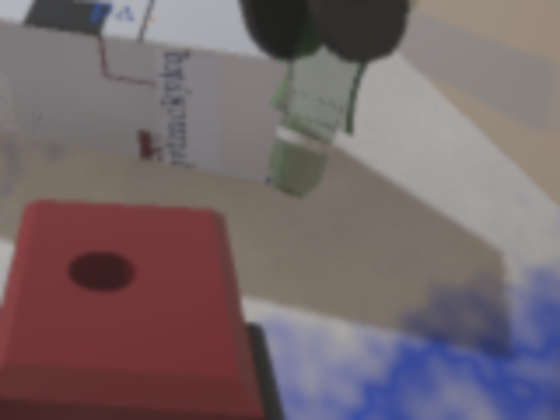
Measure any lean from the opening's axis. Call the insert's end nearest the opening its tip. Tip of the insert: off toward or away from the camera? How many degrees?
Toward, 19°

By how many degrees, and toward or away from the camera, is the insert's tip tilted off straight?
19 degrees, toward the camera.

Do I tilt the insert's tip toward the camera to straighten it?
No.

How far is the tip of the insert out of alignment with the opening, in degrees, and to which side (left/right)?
16 degrees, left

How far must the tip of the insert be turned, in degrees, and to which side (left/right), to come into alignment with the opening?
16 degrees, right

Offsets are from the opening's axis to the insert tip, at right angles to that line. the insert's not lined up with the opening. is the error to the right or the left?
to the right

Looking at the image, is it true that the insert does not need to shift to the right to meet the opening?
Yes

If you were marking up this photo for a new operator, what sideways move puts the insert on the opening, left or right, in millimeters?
Left, 23.2 mm

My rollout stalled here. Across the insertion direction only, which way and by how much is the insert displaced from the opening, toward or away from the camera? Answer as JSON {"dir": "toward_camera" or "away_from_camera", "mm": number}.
{"dir": "away_from_camera", "mm": 20.1}

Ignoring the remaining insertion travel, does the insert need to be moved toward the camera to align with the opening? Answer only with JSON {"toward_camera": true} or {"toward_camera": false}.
{"toward_camera": true}
